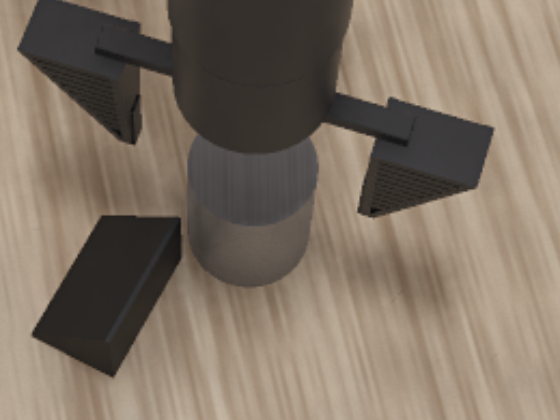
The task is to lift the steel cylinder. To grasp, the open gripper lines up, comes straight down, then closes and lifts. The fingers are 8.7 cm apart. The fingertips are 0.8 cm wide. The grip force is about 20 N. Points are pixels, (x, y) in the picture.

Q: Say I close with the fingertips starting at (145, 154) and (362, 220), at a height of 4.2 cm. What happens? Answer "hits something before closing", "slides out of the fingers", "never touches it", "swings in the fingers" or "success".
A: success
